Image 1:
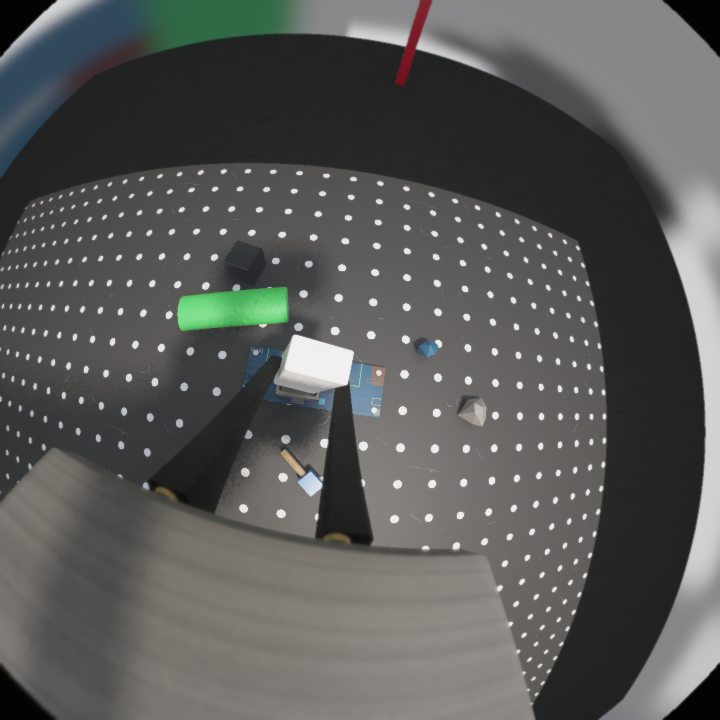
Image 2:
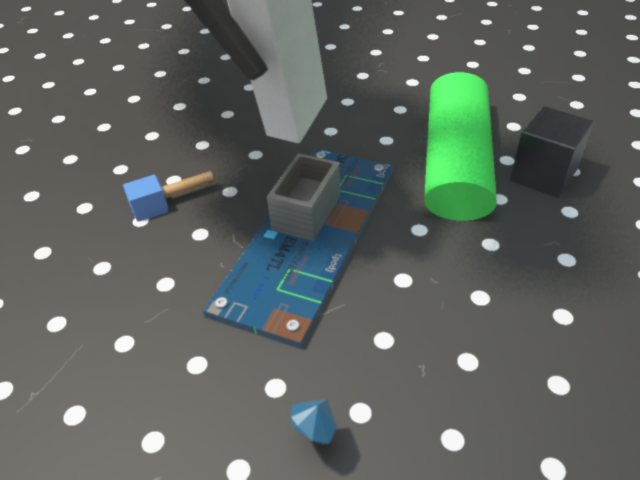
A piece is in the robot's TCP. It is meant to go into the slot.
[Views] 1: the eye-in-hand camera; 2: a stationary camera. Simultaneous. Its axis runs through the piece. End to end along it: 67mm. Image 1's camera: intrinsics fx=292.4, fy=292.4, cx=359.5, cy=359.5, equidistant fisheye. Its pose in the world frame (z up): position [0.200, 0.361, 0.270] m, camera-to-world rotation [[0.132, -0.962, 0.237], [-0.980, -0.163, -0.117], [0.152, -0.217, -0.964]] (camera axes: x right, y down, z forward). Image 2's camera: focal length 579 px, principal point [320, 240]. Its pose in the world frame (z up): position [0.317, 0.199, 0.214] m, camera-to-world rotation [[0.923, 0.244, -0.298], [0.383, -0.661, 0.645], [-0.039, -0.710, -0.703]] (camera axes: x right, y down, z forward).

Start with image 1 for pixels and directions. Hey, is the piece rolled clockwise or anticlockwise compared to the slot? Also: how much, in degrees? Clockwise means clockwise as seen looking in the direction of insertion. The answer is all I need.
3° clockwise

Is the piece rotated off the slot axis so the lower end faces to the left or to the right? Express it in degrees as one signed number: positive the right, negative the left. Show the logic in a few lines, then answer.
Lower end at [296, 377]
50 mm back along its center line: [312, 366]
If it were straight, that would be at [290, 360]
The difference has a component of 22.1 px to the right
At about 2.13 px/mm, that's 22.1 / 2.13 = 10.4 mm
Its top leans asin(10.4 / 50) = 12° that way, so its lower end points to the left
=> -12

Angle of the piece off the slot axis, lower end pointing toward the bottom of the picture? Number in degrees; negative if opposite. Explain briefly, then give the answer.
Lower end at [296, 377]
50 mm back along its center line: [312, 366]
If it were straight, that would be at [290, 360]
The difference has a component of 4.6 px toward the bottom of the picture
At about 2.11 px/mm, that's 4.6 / 2.11 = 2.2 mm
Its top leans asin(2.2 / 50) = 3° that way, so its lower end points toward the top of the picture
=> -3
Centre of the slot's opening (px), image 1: [299, 382]
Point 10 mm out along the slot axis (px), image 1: [298, 380]
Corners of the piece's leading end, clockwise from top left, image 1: [279, 360], [319, 371], [314, 393], [273, 383]
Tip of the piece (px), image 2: [297, 115]
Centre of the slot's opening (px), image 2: [304, 178]
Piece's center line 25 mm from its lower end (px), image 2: [285, 65]
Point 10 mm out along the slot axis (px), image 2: [302, 159]
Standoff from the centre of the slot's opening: 31.6 mm
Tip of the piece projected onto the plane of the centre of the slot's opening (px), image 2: [302, 178]
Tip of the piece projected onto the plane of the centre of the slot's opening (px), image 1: [299, 384]
